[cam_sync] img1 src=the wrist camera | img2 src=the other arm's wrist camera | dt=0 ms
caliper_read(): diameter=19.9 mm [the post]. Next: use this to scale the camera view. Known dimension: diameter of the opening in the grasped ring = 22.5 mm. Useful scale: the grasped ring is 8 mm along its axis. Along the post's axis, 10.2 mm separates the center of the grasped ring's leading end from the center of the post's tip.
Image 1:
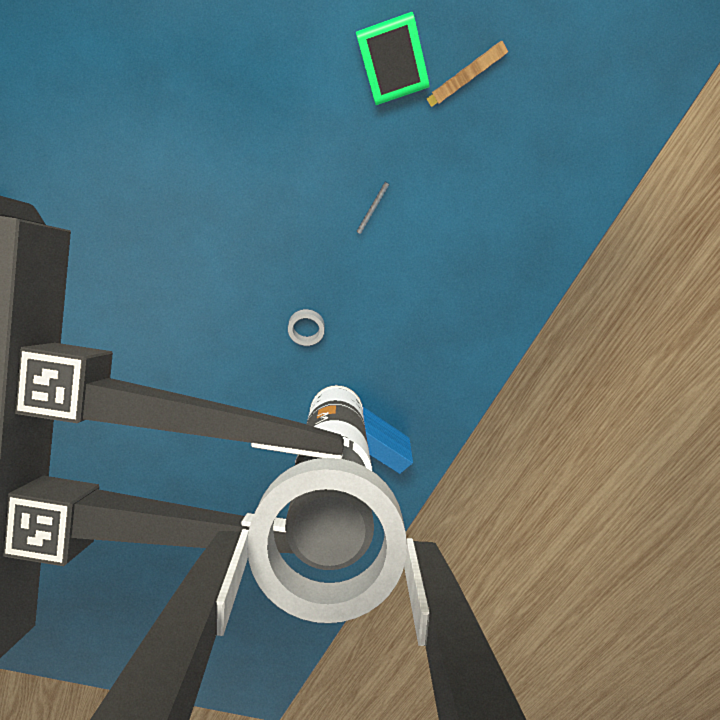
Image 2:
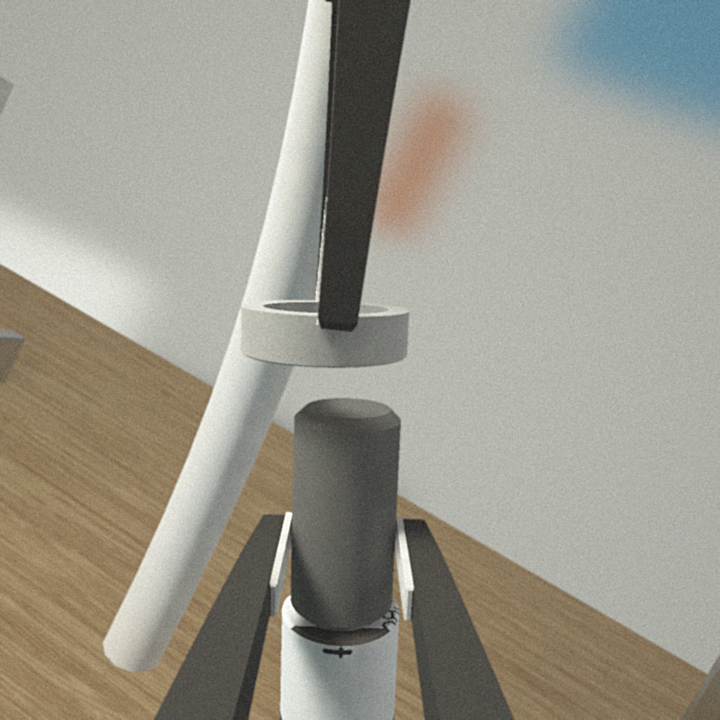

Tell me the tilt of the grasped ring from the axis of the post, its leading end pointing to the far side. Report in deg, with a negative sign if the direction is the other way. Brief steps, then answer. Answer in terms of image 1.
If it were straight, the grasped ring would be seen about 23° from end-on
It's seen about 23° from end-on
Its rear end leans 23 - 23 = 0°
=> 0
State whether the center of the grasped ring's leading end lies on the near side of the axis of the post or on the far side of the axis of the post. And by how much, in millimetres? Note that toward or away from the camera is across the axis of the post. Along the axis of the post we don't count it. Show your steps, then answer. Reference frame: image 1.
Image 1: leading end at (329, 529), post at (329, 531)
Image 2: leading end at (324, 352), post at (348, 407)
Let g be the gap along the axis, d the offset away from image 1's camera, and s the offset to the right in image 1
s ≈ -0.1 mm
In image 1 it looks -0.3 mm out along the axis: 0.39 g + 0.92 d = -0.3
In image 2 it looks 9.8 mm out along the axis: 0.97 g + 0.02 d + 0.23 s = 9.8
Solving: g = 10.2 mm, d = -4.7 mm
=> 4.7 mm to the near side
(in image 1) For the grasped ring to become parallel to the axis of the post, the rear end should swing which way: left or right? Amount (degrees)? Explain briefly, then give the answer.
Leading end at (329, 529)
10 mm back along its center line: (326, 551)
If it were straight, that would be at (327, 551)
The difference has a component of 1.4 px left
At about 5.42 px/mm, that's 1.4 / 5.42 = 0.3 mm
Its rear end leans asin(0.3 / 10) = 2° that way, so its leading end points right
=> 2° right
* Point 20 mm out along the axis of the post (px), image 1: (326, 575)
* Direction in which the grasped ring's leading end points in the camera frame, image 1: [0.00, -0.11, 0.99]
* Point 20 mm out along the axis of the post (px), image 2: (351, 299)
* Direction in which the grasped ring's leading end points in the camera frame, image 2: [-0.04, 0.98, 0.17]
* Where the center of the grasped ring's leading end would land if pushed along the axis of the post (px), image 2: (323, 407)
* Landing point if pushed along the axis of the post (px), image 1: (330, 511)
